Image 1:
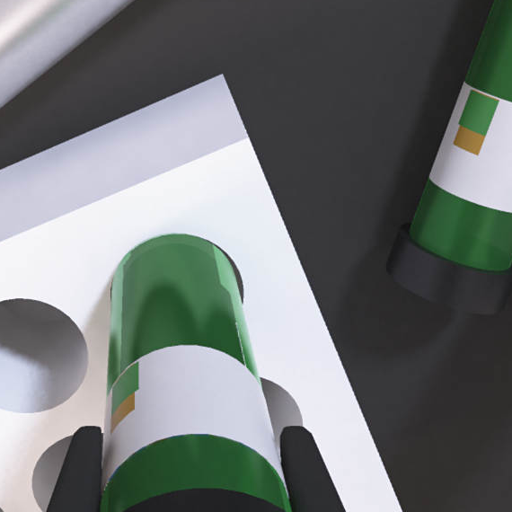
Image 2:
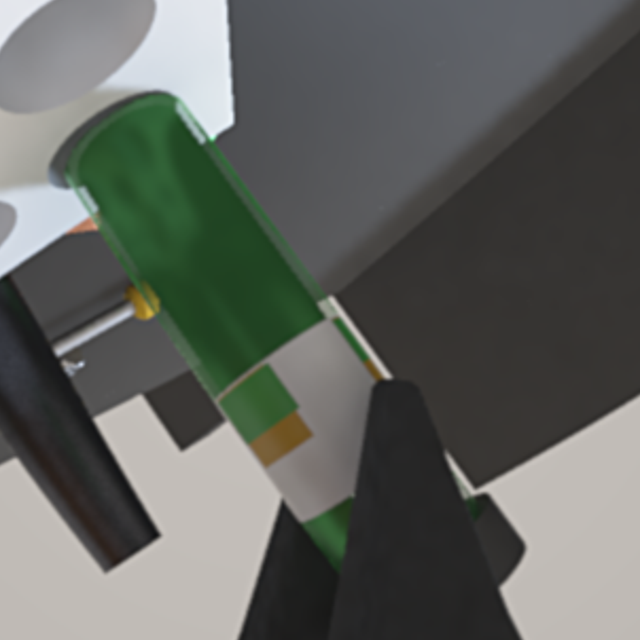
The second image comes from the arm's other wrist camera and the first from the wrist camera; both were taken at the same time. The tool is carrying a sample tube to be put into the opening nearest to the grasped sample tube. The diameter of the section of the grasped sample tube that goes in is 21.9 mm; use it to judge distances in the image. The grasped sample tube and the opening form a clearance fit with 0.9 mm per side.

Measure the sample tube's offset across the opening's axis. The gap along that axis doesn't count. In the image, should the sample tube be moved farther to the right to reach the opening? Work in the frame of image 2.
No
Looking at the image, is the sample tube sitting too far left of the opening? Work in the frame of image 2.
No
